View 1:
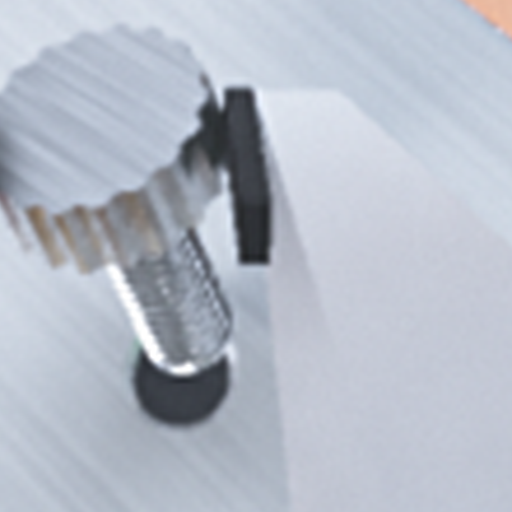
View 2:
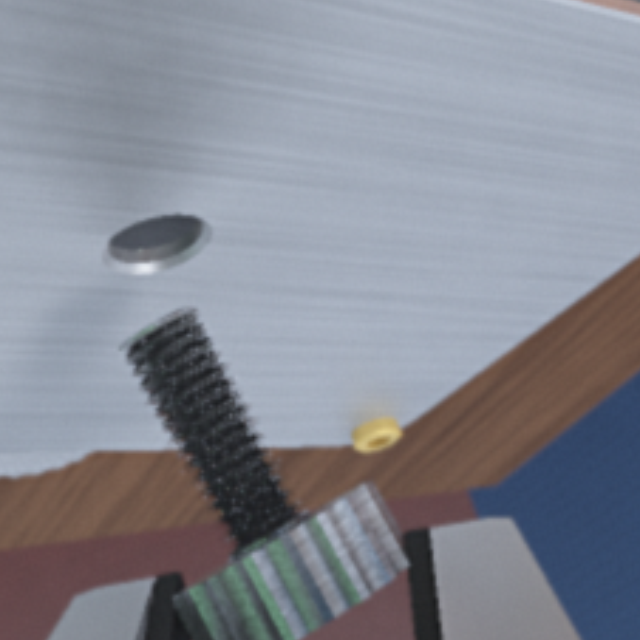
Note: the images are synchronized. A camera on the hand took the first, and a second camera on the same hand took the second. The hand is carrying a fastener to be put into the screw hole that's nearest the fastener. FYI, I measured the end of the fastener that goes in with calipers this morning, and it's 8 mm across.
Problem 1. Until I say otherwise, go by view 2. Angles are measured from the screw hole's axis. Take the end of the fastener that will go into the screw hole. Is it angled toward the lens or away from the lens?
Toward the lens
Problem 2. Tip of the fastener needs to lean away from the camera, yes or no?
Yes
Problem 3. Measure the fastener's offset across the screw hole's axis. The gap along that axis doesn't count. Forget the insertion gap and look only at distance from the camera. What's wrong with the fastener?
Too far from the camera.
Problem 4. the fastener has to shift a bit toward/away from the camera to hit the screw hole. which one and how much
toward, 1 mm
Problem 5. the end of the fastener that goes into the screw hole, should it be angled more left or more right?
right
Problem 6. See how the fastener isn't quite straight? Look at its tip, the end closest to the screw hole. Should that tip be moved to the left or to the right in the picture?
Right
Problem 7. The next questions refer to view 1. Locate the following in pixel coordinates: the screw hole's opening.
[180, 372]
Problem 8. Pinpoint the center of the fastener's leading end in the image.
[192, 335]
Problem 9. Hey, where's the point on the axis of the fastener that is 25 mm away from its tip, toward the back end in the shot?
[98, 132]
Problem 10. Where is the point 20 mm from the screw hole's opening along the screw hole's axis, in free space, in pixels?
[153, 285]
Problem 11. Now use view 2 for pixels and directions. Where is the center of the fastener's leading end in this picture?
[157, 326]
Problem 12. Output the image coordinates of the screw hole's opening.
[157, 245]
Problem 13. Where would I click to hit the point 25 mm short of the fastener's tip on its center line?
[301, 594]
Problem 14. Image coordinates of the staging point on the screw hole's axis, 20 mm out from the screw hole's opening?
[212, 456]
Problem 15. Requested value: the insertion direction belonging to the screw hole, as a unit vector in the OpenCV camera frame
[-0.26, -0.80, 0.54]
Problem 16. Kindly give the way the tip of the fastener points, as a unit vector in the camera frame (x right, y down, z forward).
[-0.49, -0.84, 0.24]
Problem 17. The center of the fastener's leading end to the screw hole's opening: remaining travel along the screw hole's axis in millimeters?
7 mm
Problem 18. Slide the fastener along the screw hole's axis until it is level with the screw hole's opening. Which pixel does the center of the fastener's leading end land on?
[139, 254]
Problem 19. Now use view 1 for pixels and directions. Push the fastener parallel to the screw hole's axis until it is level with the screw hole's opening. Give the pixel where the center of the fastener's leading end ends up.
[201, 365]
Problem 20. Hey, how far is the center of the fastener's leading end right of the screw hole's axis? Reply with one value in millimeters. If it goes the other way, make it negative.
+2
